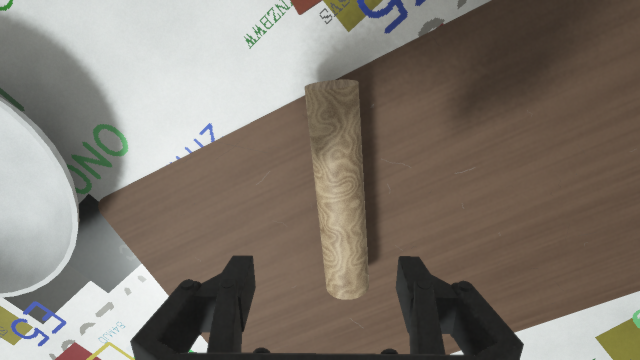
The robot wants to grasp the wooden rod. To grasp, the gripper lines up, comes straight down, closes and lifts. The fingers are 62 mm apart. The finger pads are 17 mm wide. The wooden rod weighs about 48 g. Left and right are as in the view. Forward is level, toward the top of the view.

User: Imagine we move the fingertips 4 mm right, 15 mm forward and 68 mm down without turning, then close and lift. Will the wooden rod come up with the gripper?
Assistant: Yes

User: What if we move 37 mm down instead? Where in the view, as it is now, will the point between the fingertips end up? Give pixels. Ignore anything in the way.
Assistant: [325, 229]

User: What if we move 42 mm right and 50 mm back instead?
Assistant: [412, 357]

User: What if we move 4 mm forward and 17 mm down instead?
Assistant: [326, 242]
